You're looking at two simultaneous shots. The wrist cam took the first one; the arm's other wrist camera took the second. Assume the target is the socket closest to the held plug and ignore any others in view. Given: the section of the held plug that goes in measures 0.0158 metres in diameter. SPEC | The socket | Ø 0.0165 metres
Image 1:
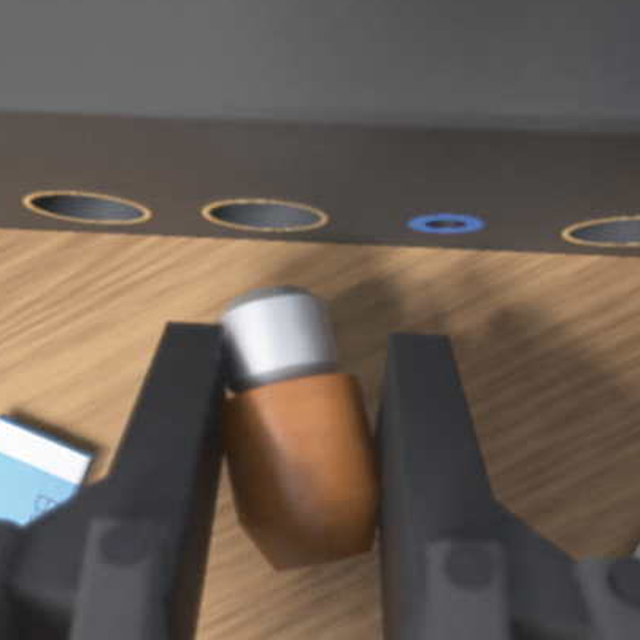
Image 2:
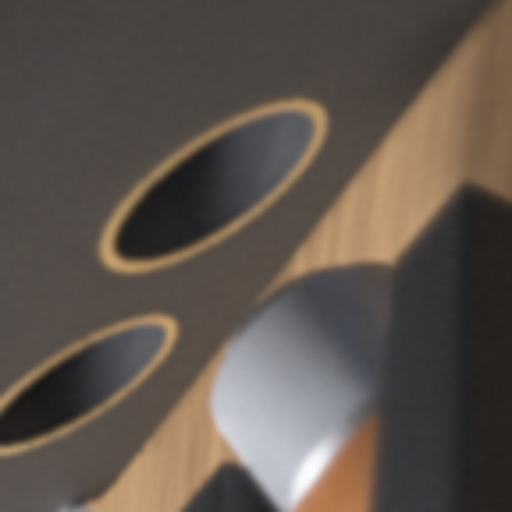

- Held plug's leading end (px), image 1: [266, 299]
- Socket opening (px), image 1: [264, 216]
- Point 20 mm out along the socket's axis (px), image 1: [257, 353]
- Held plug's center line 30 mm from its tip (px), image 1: [311, 509]
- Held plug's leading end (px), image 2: [297, 331]
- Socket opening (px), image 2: [215, 188]
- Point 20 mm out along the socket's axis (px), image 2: [381, 421]
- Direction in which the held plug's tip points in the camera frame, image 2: [-0.57, -0.67, 0.48]
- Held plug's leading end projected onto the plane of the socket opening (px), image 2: [195, 186]
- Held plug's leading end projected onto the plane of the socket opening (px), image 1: [271, 212]
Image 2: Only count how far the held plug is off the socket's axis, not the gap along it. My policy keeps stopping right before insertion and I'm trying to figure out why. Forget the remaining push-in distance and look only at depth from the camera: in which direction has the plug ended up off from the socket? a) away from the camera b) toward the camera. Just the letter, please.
b
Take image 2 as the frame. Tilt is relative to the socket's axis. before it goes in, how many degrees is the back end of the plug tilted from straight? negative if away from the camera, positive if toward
+18°
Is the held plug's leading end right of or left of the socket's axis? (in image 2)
Left
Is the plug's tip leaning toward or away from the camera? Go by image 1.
It's leaning away from the camera.
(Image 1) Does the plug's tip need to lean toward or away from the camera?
It needs to lean toward the camera.
